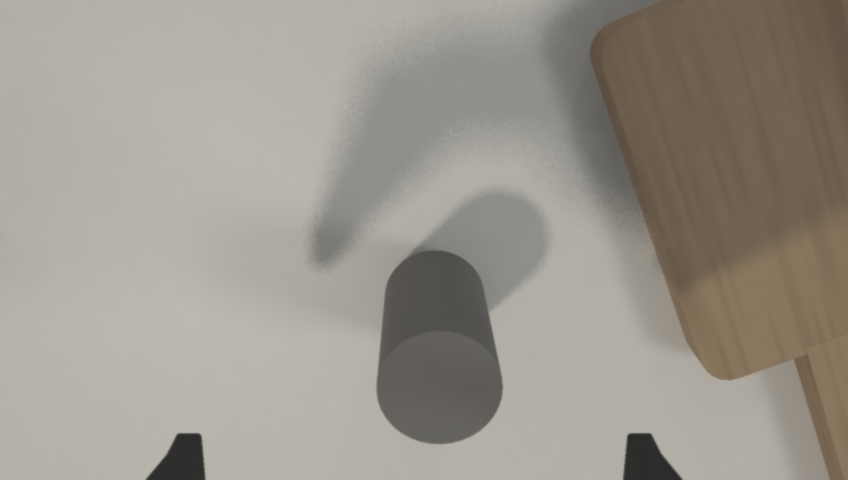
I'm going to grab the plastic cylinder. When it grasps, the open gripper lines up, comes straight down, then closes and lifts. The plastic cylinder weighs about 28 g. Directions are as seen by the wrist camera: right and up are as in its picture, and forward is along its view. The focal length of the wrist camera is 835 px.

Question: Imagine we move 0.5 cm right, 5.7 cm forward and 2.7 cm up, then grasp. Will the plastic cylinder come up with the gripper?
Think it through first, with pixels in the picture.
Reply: Open fingertips: [279, 302] and [593, 303]
Their height above the table: 0.5 cm
Way in: clear.
The fingers overlap it by 4.7 cm from their tips.
Width at the pads: 2.7 cm
Once gripped, the pads press on it head-on.
Weight: about 28 g
Center of mass: [436, 337], 0.1 cm horizontally from the middle of where it's gripped
The pads can hold that.
Answer: Yes
